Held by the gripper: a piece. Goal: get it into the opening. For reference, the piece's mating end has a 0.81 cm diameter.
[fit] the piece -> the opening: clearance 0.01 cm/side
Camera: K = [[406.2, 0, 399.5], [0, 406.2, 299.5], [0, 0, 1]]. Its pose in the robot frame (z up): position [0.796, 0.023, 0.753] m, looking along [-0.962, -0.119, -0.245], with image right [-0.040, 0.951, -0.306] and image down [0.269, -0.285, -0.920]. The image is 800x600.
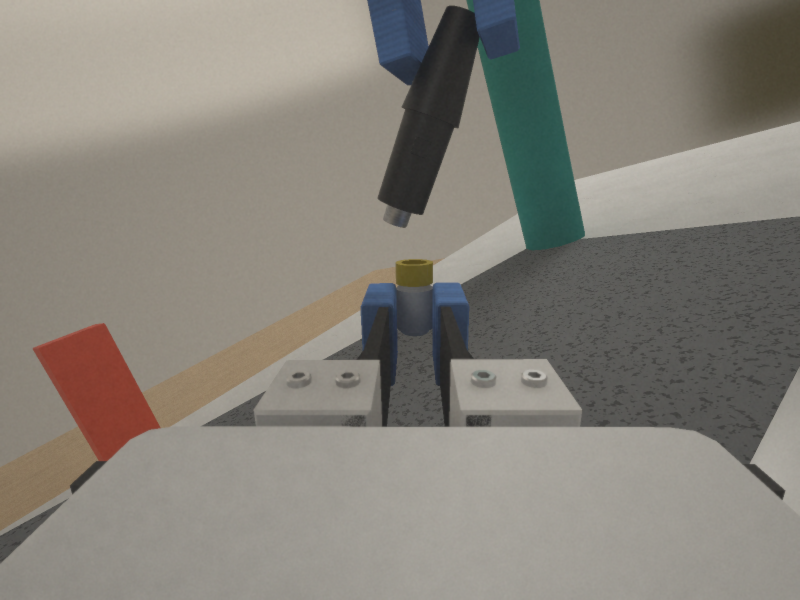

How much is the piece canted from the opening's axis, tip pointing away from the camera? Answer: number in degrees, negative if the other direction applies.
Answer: +6
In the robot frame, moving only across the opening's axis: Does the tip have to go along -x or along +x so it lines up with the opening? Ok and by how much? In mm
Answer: +x, 1 mm
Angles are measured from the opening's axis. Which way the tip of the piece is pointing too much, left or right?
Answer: It points too much to the left.
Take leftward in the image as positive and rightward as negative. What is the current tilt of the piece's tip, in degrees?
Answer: 20°
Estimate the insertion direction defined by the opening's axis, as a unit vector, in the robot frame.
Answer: [0.00, -0.29, -0.96]
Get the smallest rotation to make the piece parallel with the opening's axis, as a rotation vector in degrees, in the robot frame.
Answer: [20, -5, 2]
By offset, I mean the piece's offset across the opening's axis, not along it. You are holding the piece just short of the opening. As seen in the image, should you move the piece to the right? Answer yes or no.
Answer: Yes
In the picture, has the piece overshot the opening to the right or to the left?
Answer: It has overshot to the left.
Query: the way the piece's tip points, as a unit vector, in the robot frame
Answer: [-0.09, -0.60, -0.80]
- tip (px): x=394, y=223
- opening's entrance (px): x=414, y=262
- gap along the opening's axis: 12 mm
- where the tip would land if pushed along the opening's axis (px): x=395, y=261
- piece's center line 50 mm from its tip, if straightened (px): x=390, y=46
